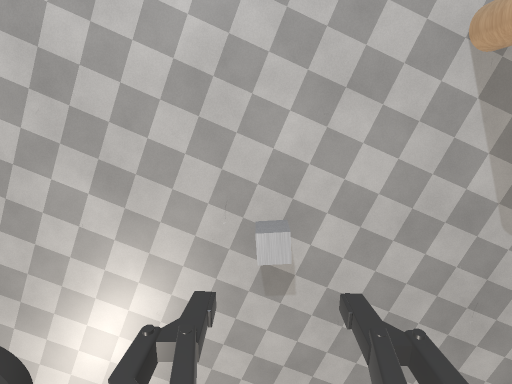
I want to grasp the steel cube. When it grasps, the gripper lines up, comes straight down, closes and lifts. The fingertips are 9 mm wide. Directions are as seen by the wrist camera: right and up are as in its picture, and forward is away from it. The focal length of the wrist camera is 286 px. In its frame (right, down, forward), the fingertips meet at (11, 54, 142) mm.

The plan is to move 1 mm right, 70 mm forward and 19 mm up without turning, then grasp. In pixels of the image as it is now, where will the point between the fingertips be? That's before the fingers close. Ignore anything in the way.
(271, 238)

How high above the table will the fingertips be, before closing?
4 mm

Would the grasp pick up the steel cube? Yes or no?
Yes
